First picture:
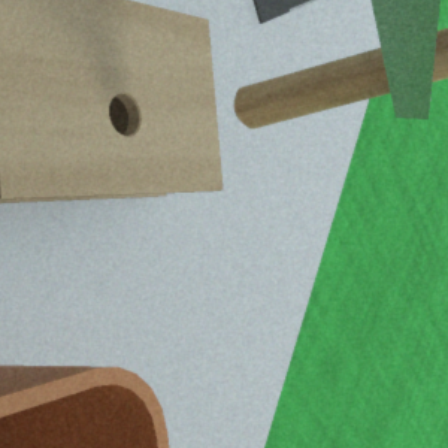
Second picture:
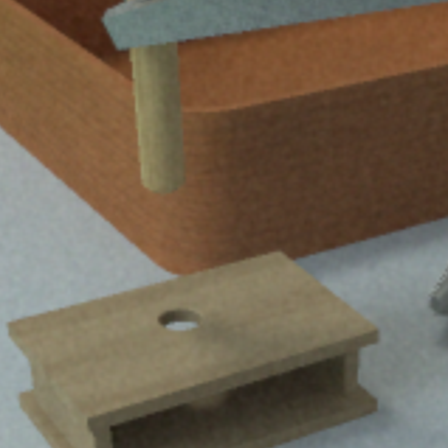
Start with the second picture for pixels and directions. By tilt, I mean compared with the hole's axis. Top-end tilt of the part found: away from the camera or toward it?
The top end is tilted 7° toward the camera.

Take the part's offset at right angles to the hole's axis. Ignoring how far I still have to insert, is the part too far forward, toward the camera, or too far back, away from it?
It's too far back.

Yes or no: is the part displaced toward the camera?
No

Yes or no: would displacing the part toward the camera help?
Yes

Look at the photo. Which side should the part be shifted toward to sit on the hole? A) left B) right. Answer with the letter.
B

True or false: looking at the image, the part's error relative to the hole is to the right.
False

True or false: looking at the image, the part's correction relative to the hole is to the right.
True
